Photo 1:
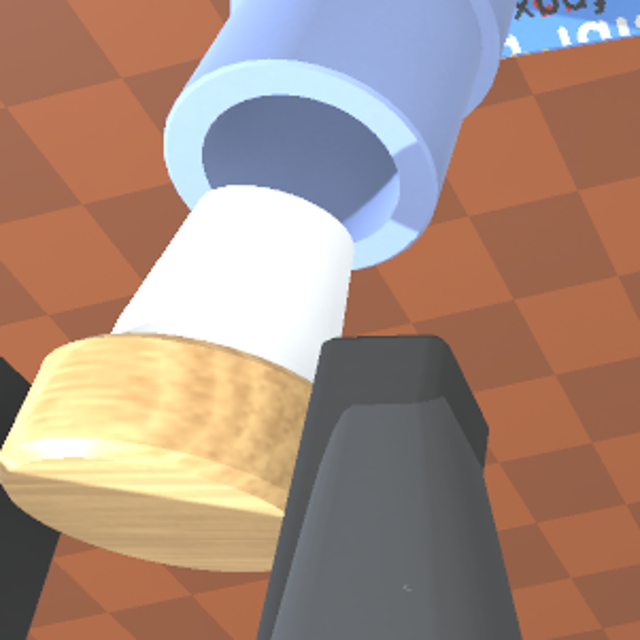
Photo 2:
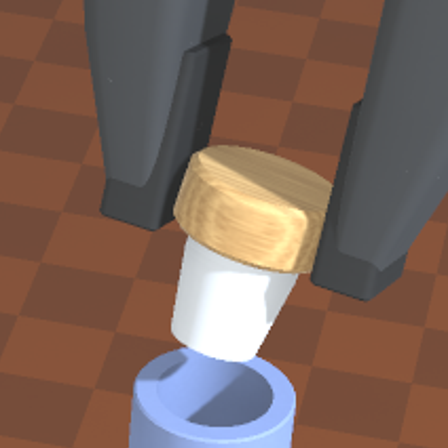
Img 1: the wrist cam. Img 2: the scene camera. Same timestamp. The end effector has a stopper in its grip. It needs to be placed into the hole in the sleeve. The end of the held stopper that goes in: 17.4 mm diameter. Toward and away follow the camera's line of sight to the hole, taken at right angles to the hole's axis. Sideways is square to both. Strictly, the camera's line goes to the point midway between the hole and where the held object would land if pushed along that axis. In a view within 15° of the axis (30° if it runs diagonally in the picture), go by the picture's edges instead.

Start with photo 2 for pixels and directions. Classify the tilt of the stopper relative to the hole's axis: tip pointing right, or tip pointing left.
Left

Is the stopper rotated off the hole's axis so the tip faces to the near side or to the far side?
Near side

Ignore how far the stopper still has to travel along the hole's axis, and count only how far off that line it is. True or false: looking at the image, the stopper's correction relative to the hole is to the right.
True

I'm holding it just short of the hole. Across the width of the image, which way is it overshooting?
To the left.

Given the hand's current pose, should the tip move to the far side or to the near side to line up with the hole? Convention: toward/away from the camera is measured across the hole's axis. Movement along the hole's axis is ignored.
Far side

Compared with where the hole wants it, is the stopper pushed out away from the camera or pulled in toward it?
Pulled in
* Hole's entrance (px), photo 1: [302, 174]
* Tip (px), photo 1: [276, 231]
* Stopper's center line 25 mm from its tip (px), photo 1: [175, 490]
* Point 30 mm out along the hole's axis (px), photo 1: [199, 397]
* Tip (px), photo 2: [213, 340]
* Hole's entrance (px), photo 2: [214, 391]
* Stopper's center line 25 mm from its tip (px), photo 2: [265, 193]
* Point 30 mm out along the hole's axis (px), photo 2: [231, 230]
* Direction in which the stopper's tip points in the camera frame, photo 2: [-0.28, 0.87, 0.41]
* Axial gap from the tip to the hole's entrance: 10 mm
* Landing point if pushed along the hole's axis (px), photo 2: [207, 394]
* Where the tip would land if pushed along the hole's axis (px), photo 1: [307, 164]
